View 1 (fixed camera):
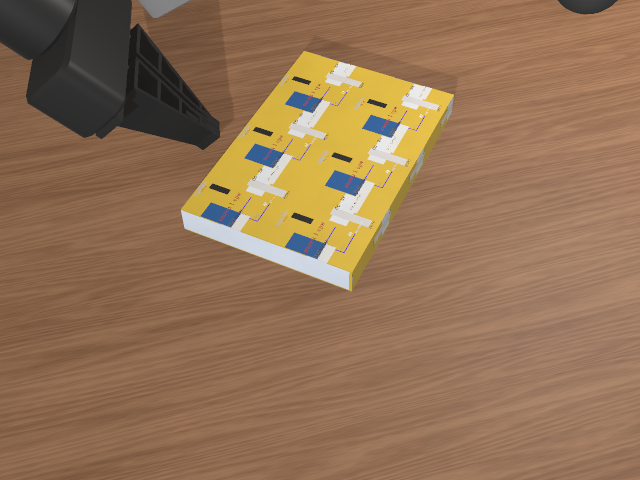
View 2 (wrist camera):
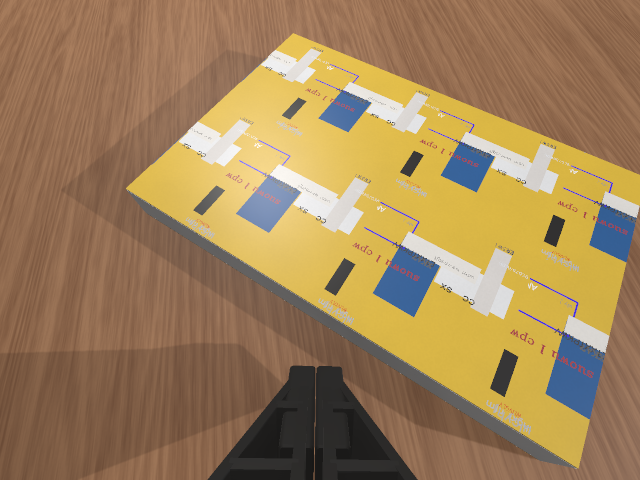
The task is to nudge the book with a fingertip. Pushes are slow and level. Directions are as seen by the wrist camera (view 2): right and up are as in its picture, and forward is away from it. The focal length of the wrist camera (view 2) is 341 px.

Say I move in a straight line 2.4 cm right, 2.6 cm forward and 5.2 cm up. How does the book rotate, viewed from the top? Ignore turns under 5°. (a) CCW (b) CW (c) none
c

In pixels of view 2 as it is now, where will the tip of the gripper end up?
[371, 245]

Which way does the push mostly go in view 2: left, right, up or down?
up

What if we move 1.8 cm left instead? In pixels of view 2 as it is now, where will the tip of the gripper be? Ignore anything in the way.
[265, 389]
